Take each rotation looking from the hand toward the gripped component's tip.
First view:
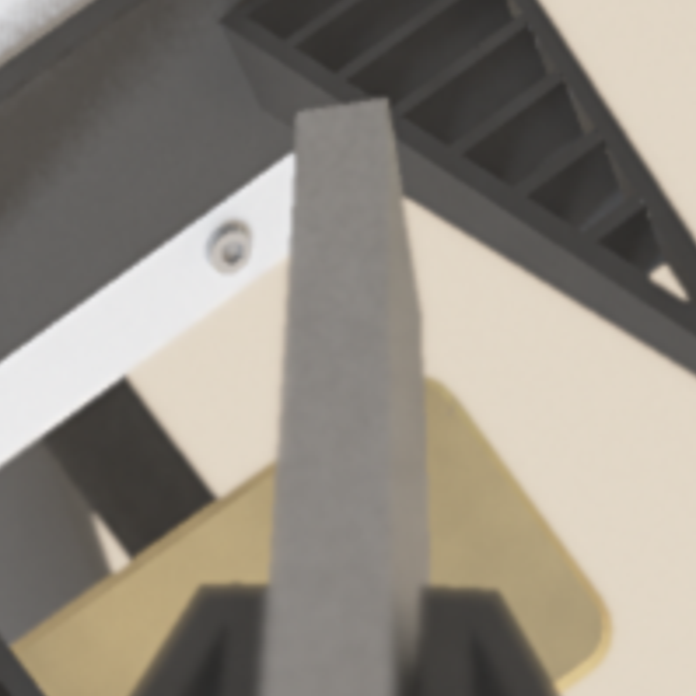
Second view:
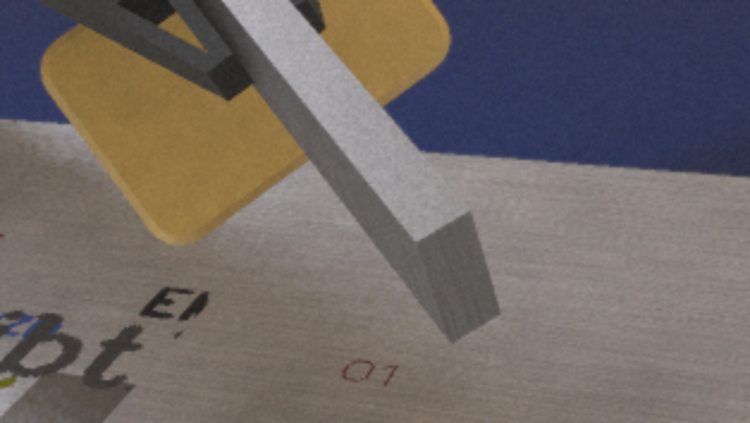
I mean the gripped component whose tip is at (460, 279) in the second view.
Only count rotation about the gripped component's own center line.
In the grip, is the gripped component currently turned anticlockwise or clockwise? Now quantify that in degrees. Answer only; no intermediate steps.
10° anticlockwise
